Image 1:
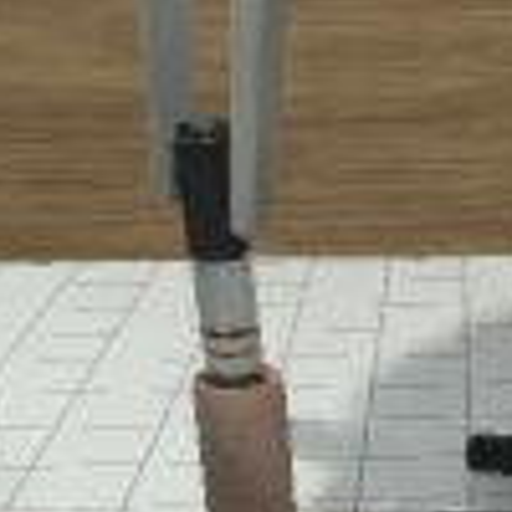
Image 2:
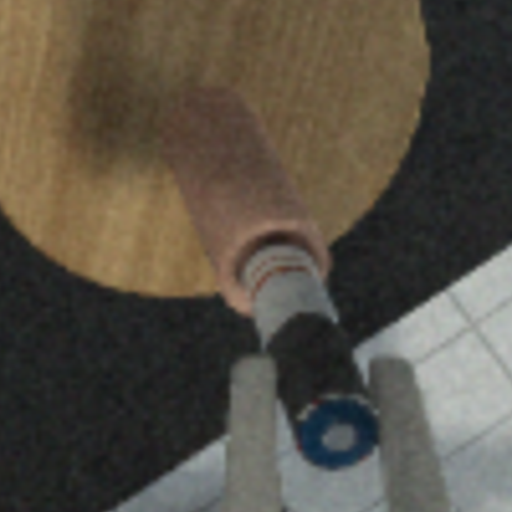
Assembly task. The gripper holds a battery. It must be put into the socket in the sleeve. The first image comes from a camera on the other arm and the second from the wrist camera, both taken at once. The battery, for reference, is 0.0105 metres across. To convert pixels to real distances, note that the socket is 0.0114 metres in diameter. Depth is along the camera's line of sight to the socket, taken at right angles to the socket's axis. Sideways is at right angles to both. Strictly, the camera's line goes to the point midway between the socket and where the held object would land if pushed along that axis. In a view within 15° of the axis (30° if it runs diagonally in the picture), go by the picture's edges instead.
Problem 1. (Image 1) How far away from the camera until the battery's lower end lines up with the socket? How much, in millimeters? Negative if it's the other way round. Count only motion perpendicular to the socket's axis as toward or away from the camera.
0.2
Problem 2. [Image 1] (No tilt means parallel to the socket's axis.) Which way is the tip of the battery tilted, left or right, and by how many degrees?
Right, 2 degrees
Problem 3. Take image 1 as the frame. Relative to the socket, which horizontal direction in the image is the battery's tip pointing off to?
Right
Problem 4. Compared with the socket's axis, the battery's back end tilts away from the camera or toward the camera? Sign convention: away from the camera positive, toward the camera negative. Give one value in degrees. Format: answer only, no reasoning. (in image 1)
-10
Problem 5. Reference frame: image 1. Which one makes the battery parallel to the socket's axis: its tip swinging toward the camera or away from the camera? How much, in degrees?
10° toward
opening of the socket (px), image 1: (237, 377)
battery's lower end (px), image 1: (234, 363)
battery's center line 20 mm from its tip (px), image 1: (220, 262)
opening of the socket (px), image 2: (274, 269)
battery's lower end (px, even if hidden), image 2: (279, 277)
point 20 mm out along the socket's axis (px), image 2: (312, 349)
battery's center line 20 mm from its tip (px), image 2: (303, 341)
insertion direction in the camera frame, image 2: [-0.24, -0.60, 0.76]
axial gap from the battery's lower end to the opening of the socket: 2.8 mm
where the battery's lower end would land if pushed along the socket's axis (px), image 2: (274, 267)
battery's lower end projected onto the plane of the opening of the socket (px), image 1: (236, 377)
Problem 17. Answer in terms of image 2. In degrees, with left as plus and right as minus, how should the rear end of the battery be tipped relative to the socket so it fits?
-2°
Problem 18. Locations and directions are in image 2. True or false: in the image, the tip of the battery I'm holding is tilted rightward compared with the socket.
True
